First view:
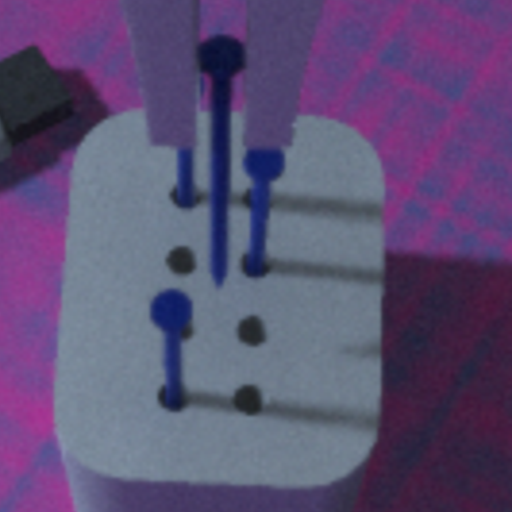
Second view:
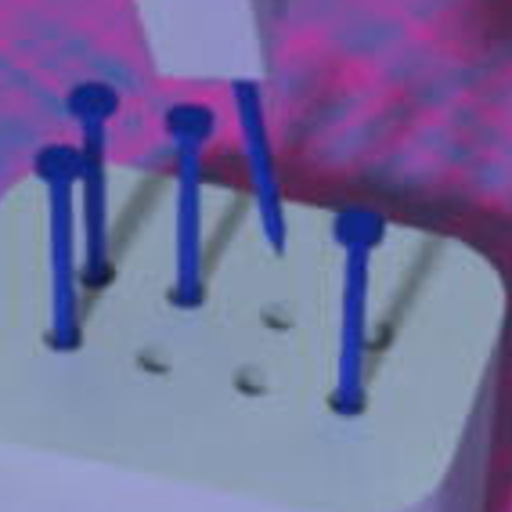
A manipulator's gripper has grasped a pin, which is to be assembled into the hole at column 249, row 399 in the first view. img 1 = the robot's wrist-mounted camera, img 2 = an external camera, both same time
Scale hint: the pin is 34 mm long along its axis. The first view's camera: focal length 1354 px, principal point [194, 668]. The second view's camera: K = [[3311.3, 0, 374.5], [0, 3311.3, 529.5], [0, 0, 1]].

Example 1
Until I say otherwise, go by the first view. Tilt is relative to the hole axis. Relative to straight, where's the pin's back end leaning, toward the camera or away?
It's leaning away from the camera.
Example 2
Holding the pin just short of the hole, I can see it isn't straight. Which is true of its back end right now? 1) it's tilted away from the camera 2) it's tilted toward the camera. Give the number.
1
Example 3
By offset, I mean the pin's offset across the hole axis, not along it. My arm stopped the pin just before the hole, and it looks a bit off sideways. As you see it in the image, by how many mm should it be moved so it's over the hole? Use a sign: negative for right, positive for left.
-4.7 mm
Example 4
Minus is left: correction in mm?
4.7 mm
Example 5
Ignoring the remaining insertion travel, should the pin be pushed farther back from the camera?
No.
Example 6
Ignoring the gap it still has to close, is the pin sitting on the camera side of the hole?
No
